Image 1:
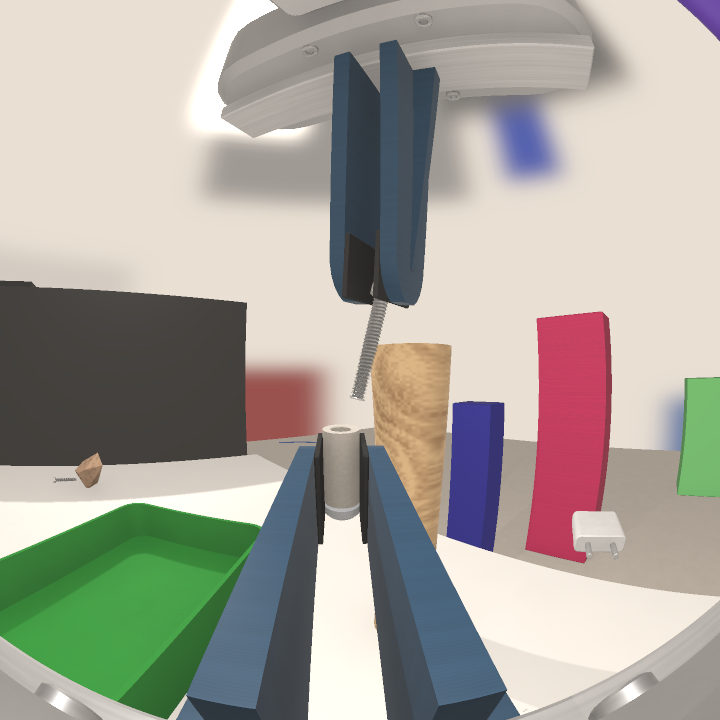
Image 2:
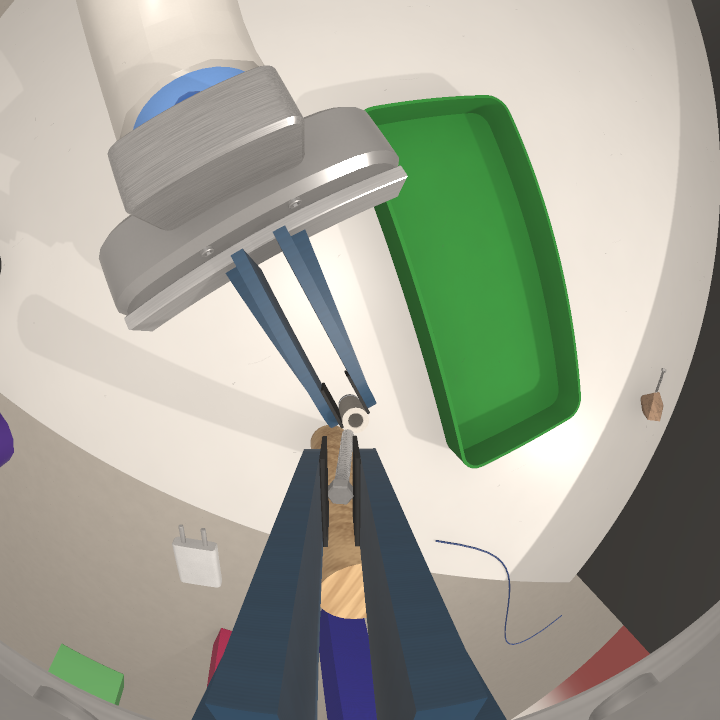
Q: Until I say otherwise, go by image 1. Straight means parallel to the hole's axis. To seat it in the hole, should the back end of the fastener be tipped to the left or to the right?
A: left
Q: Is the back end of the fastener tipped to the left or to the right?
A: right
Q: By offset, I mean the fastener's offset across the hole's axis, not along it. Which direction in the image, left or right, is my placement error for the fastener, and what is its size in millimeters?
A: Right, 4.0 mm
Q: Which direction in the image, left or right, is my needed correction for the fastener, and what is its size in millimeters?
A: Left, 4.0 mm
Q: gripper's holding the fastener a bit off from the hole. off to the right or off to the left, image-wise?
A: to the right
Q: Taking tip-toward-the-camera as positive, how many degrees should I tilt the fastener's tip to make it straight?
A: -8 degrees
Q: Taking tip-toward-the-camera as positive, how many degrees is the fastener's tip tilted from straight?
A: 8 degrees
